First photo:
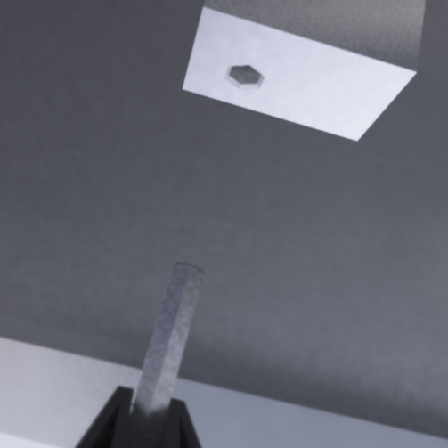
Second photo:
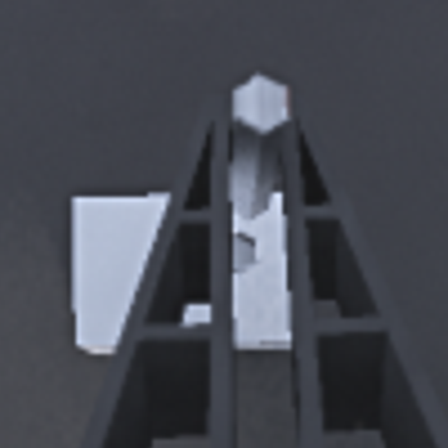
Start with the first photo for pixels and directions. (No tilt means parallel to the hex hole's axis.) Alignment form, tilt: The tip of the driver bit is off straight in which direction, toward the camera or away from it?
The tip is off straight by 1.7° toward the camera.
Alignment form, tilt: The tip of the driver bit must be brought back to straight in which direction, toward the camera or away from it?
The tip must be brought back 1.7° away from the camera.
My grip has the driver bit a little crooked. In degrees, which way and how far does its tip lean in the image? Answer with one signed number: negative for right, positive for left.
-1.6°
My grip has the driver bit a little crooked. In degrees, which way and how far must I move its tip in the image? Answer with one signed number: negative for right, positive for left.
1.6°
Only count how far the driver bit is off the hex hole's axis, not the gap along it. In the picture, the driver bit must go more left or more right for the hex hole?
More right
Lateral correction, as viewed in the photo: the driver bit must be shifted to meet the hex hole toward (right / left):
Right
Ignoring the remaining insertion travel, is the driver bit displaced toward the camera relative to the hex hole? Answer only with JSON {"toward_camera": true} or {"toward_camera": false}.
{"toward_camera": false}
